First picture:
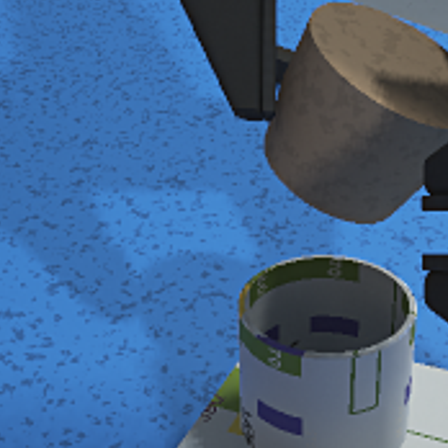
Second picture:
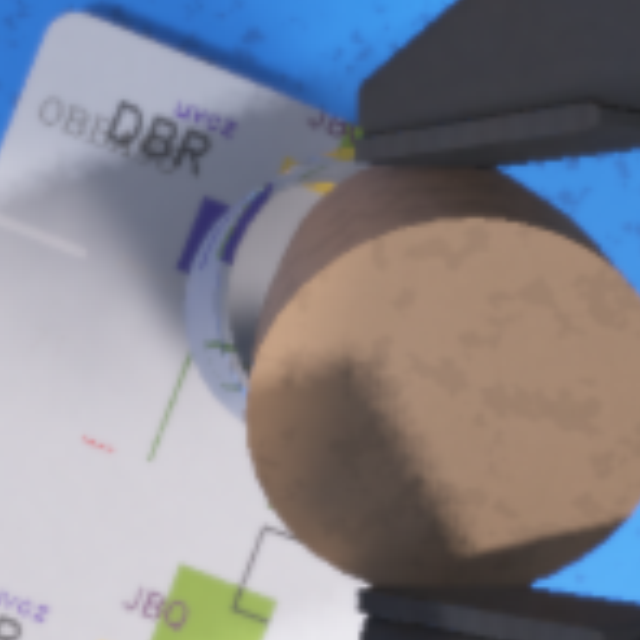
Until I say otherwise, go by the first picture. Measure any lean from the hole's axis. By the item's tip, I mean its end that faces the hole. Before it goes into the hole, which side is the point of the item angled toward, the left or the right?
It's angled toward the left.

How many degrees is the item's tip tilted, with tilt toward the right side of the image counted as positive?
-26°

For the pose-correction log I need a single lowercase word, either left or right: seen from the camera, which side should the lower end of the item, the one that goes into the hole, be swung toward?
right

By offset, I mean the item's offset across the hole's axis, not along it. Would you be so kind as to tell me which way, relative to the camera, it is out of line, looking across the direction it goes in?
Toward the camera

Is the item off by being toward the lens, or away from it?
Toward the lens, 2 mm.

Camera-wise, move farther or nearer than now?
Farther

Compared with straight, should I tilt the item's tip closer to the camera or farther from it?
Closer to the camera.

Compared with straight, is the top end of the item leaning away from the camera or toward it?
Toward

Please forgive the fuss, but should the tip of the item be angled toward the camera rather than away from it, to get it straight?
Yes
